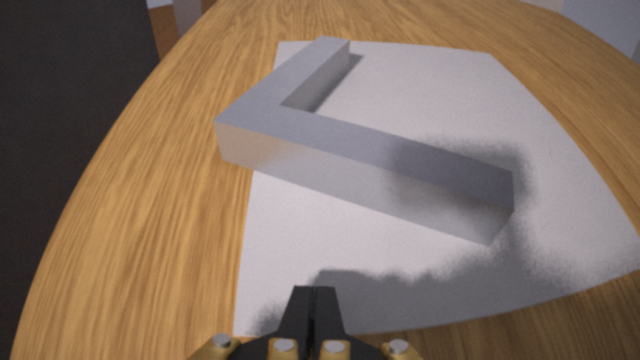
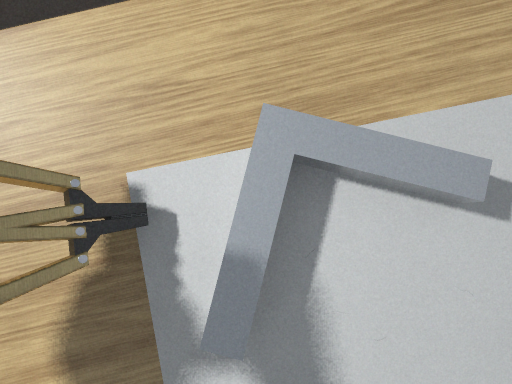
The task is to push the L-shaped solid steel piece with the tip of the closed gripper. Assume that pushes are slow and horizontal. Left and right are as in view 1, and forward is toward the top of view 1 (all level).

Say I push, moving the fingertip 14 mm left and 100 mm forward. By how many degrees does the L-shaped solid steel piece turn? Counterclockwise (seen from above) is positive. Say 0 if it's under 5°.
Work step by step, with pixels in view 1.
The push goes from (314, 304) to (290, 132).
In view 1, it goes mostly up.
The center of mass is at (329, 118). Projected to the push's height, it's at (328, 124).
The push's line passes left of the center of mass.
Pushing up, left of the center of mass, turns it clockwise.
Answer: -9
